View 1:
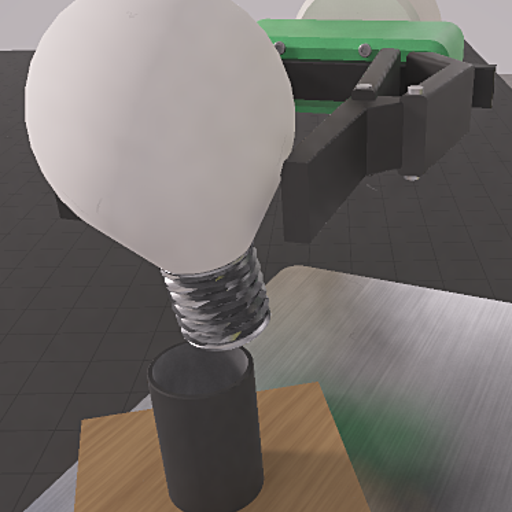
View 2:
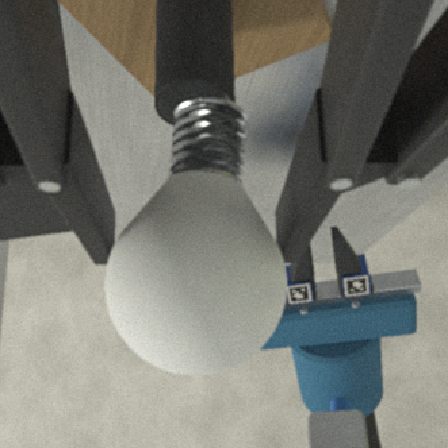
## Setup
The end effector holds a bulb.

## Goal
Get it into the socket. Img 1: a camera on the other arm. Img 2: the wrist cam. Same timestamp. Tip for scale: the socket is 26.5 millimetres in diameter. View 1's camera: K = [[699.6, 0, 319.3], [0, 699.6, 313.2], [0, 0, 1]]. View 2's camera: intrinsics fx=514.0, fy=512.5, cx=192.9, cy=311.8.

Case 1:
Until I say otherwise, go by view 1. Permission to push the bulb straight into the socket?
No. Swing the bulb's rear end 8.7° right and 5.0° away from the camera, pivoting on its leading end. Shift the bulb 9 mm left and 5 mm towards the camera. Then push it straight in.
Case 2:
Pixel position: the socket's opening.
(200,365)
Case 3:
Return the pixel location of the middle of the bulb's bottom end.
(227,323)
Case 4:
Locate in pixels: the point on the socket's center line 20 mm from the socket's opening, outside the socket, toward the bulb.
(191,303)
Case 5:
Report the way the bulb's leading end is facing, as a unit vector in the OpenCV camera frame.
[0.16, 0.79, 0.60]
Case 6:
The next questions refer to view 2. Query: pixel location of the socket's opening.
(194,106)
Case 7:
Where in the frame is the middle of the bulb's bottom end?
(211,114)
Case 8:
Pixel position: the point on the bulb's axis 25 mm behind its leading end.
(204,183)
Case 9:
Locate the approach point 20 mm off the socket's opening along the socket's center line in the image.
(195,154)
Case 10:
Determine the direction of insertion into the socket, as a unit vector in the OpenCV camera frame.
[0.00, -0.97, 0.26]
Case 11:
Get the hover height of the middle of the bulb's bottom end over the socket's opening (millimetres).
10
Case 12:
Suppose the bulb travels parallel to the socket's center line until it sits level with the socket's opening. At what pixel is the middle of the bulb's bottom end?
(210,90)
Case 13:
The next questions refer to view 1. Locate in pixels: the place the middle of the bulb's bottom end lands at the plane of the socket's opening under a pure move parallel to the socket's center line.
(230,352)
